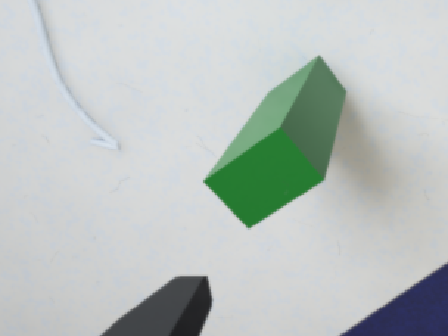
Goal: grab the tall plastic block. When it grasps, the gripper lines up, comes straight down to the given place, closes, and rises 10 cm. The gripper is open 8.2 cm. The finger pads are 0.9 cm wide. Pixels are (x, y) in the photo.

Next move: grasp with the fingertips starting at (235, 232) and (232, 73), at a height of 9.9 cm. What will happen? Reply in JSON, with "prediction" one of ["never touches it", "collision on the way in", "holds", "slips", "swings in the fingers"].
{"prediction": "slips"}
